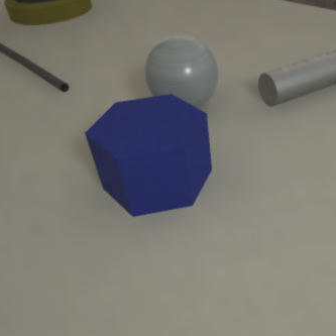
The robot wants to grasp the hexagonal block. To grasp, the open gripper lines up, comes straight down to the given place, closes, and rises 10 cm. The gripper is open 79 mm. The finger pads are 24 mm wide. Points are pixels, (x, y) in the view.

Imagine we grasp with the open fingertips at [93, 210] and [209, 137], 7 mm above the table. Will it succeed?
Yes
